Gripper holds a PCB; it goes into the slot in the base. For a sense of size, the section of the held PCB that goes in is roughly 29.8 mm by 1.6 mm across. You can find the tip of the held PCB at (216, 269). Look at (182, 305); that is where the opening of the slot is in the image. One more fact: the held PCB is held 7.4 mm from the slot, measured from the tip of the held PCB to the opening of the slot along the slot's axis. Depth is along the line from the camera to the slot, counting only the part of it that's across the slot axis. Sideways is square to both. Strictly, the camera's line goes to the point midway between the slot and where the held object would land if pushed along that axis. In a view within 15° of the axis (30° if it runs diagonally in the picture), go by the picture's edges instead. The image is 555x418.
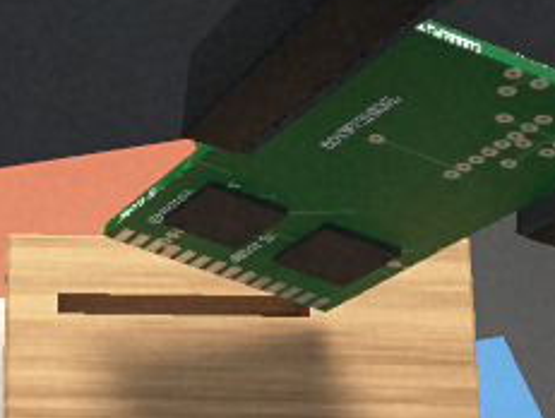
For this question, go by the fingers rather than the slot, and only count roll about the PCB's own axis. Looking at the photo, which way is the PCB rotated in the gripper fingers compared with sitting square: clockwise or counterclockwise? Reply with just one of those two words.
clockwise
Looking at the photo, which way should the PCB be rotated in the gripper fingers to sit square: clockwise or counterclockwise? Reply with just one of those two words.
counterclockwise
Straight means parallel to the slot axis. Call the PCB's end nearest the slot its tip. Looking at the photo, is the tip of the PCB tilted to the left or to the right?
To the left.
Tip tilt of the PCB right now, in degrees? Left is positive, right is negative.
+19°
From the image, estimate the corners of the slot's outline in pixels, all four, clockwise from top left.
(57, 293), (309, 296), (309, 317), (57, 313)
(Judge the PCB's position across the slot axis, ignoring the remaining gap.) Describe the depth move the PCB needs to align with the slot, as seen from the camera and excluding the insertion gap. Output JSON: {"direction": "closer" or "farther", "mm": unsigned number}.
{"direction": "closer", "mm": 3.1}
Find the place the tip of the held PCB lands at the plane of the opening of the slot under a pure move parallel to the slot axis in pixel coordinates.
(208, 289)
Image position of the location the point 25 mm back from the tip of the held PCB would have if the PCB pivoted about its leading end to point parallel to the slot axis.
(246, 188)
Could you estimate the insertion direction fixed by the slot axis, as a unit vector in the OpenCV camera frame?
[0.05, 0.28, 0.96]
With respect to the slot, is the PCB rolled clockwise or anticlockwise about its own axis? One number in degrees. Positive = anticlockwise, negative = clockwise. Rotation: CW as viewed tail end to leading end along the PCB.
-11
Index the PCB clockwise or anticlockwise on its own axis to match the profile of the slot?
Anticlockwise
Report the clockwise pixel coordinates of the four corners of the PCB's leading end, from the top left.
(104, 224), (326, 300), (324, 312), (102, 236)
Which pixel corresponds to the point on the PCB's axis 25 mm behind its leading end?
(326, 197)
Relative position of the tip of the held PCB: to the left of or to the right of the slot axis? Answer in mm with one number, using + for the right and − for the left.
+2.4
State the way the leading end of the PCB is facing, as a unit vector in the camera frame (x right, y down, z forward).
[-0.29, 0.25, 0.92]
